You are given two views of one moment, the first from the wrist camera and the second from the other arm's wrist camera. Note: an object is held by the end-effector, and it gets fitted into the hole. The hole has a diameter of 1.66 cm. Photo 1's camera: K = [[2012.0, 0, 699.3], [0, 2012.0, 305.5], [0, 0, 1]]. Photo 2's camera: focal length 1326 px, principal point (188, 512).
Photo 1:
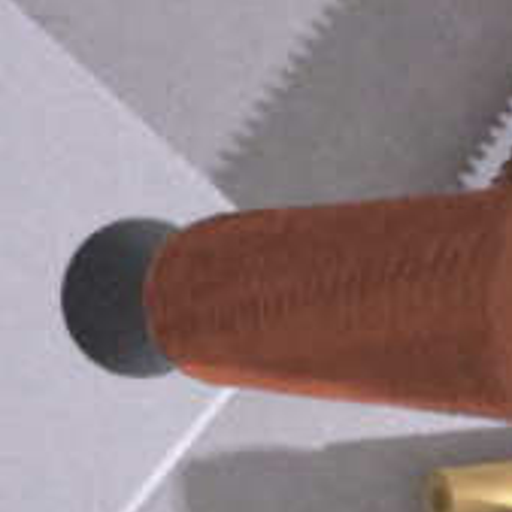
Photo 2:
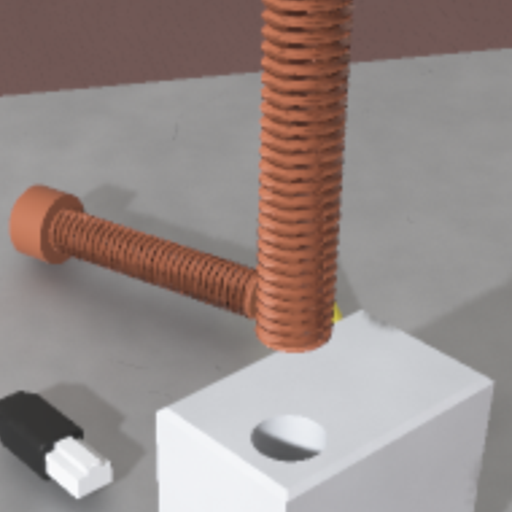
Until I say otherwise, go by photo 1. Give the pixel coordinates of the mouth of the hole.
(142, 297)
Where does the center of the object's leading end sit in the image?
(225, 299)
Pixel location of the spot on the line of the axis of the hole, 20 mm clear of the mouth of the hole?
(204, 298)
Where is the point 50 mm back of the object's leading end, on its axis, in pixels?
(454, 303)
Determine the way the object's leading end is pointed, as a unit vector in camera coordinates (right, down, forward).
[-0.52, -0.01, 0.85]
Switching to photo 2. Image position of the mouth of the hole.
(289, 438)
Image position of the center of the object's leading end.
(293, 333)
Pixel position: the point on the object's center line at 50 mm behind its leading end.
(304, 93)
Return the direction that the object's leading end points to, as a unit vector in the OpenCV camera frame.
[0.01, 0.77, 0.64]
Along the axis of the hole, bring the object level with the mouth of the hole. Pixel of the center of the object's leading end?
(289, 437)
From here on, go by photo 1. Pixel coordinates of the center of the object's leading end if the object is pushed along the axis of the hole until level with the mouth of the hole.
(142, 297)
